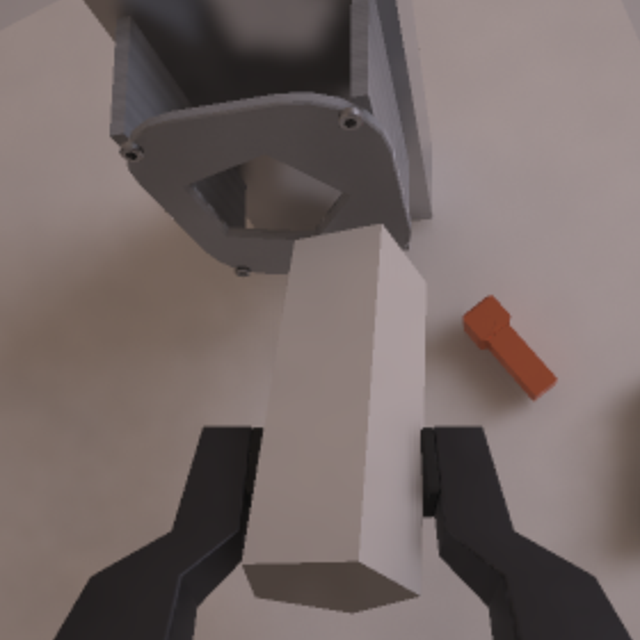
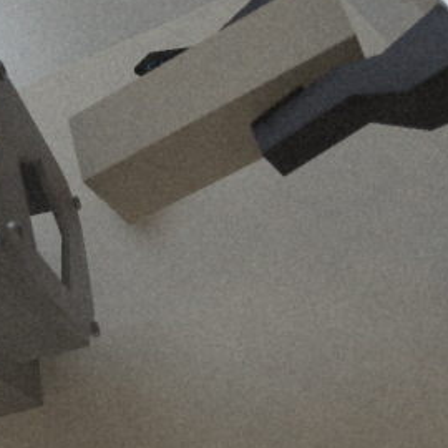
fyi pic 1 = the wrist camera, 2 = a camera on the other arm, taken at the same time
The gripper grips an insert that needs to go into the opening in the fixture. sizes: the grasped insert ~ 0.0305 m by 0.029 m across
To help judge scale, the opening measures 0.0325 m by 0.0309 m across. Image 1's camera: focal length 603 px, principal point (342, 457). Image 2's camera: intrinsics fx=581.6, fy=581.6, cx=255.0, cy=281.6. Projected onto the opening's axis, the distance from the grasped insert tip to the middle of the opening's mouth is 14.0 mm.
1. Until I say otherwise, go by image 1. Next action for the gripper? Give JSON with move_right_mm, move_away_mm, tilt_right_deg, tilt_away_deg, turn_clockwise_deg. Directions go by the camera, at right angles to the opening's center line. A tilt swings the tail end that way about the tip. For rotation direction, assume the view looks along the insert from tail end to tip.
{"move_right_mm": -19.2, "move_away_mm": -3.8, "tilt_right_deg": 5, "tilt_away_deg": 21, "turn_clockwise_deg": -13}
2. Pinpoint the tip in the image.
(354, 277)
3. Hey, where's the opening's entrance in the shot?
(268, 206)
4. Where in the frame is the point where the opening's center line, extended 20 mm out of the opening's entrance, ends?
(266, 293)
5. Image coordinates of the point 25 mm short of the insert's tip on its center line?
(346, 367)
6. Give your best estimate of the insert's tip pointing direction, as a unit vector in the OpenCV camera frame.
[0.08, -0.88, 0.48]
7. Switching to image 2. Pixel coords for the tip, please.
(106, 170)
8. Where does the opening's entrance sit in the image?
(48, 219)
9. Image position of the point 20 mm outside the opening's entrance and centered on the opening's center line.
(131, 199)
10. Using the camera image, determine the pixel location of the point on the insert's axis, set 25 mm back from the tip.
(186, 127)
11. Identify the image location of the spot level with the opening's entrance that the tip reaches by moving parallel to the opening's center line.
(53, 182)
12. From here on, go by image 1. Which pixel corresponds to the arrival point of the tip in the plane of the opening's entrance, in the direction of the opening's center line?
(355, 218)
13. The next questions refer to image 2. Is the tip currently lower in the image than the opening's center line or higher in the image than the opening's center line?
Higher
